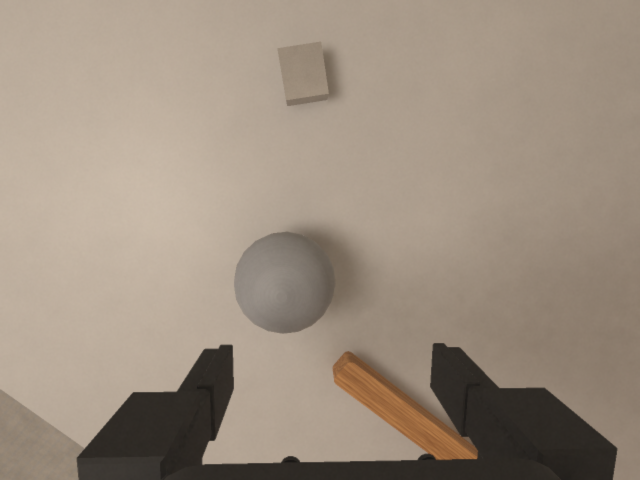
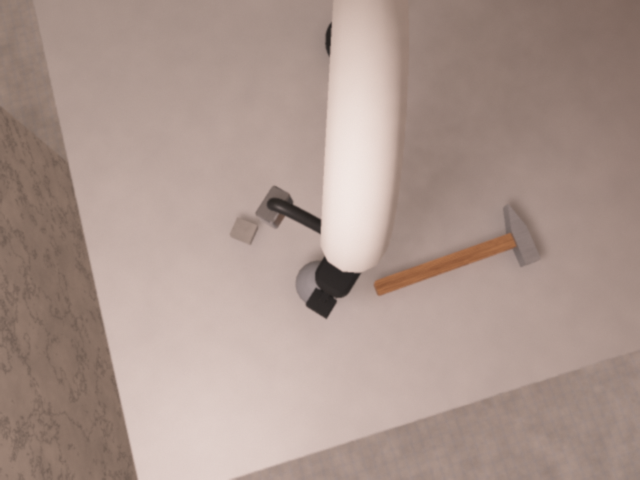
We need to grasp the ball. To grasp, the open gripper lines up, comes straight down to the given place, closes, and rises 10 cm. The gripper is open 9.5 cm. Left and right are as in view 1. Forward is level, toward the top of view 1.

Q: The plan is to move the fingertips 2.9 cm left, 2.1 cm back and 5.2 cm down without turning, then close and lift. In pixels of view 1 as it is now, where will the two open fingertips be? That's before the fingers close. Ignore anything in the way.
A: (204, 357) and (355, 356)

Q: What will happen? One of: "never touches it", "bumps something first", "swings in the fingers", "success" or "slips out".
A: never touches it
